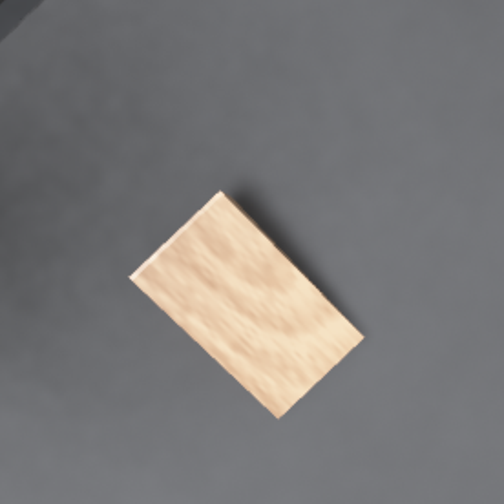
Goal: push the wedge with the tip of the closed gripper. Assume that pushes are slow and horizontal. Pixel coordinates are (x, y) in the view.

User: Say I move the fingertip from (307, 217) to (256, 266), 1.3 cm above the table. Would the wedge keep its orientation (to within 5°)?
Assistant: Yes.
